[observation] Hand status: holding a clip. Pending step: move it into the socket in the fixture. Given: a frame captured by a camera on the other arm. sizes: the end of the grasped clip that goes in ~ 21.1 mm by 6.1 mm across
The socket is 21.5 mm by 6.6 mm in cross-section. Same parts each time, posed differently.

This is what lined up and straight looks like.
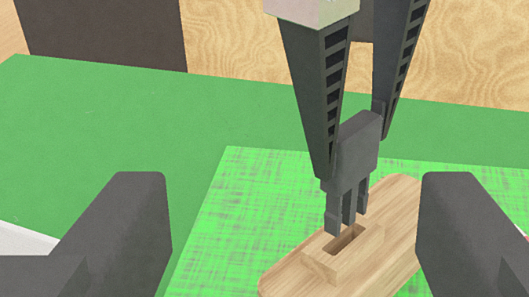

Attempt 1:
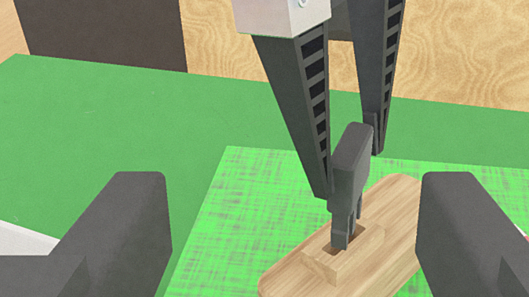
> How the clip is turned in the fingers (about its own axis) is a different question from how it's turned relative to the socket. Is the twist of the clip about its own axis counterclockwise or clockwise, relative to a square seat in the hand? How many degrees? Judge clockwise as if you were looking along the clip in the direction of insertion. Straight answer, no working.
Counterclockwise, 15.3 degrees

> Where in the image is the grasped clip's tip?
[345, 230]

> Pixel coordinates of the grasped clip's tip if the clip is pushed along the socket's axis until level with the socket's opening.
[344, 243]
